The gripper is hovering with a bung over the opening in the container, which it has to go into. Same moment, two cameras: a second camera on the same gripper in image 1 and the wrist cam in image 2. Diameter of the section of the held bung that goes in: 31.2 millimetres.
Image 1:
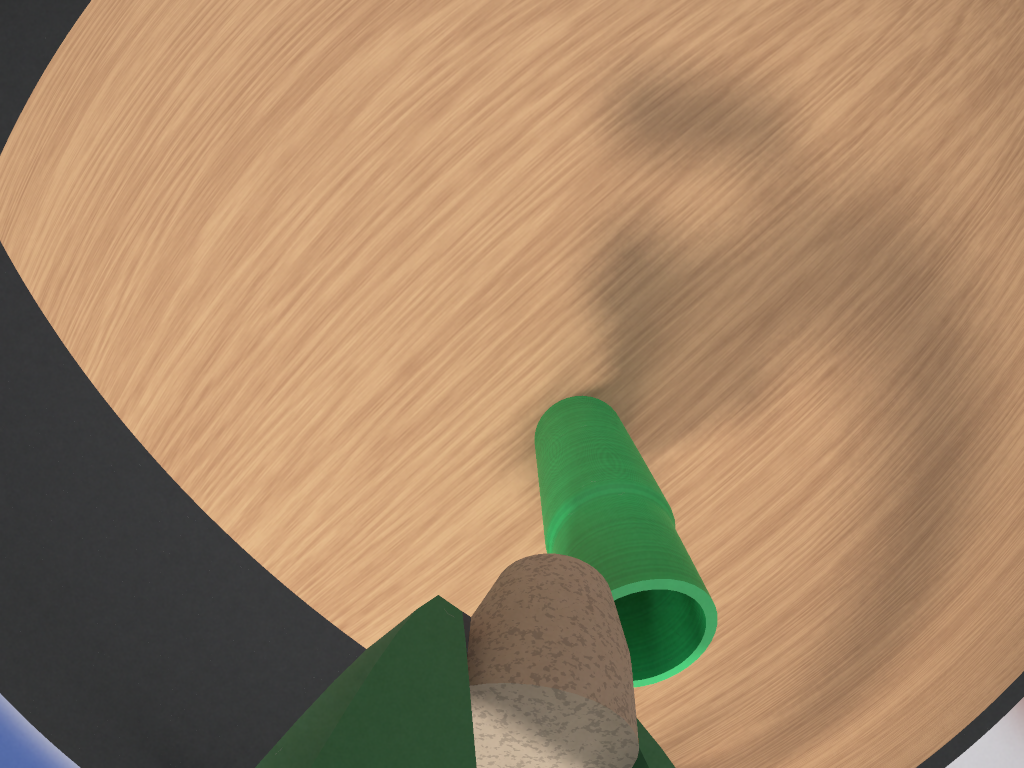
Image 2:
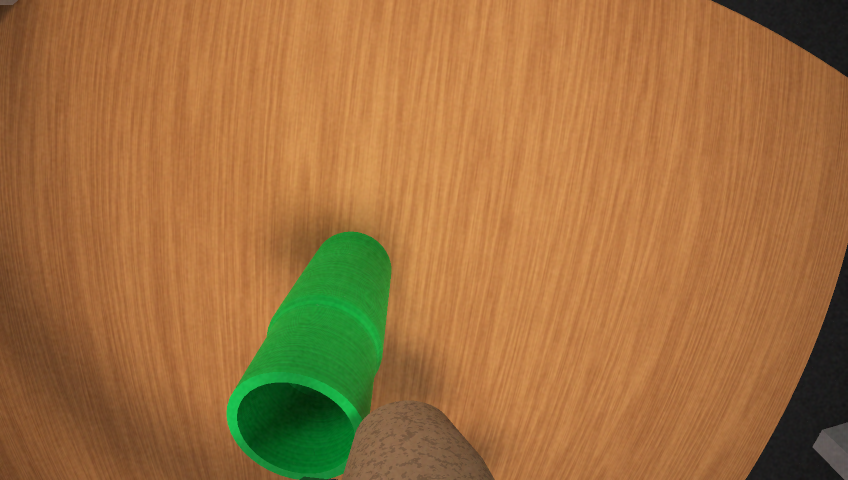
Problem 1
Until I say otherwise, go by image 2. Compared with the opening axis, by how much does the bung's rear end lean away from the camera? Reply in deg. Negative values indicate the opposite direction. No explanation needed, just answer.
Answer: -7
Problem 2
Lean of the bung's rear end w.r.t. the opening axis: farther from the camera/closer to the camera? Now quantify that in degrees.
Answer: closer, 7 degrees
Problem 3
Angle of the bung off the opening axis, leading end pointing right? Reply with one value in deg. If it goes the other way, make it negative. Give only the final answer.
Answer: -6
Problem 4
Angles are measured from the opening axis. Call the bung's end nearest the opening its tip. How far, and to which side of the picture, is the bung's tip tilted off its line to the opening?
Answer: 6° to the left
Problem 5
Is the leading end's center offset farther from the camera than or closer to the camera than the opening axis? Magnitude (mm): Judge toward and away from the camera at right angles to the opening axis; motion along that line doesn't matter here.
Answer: closer, 7.0 mm
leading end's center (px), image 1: x=552, y=601
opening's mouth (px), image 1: x=642, y=639
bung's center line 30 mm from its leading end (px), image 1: x=533, y=715
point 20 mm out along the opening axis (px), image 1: x=662, y=702
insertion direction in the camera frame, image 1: [-0.02, -0.27, 0.96]
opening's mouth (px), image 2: x=294, y=431
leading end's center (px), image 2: x=404, y=442
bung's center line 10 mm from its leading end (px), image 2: x=410, y=468
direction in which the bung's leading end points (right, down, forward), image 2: [-0.14, -0.17, 0.97]
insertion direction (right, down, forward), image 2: [-0.02, -0.27, 0.96]
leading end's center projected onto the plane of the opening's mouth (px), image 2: x=404, y=432
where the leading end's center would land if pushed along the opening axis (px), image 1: x=551, y=589
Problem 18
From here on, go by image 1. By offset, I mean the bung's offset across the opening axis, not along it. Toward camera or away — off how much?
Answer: 22.1 mm toward the camera.
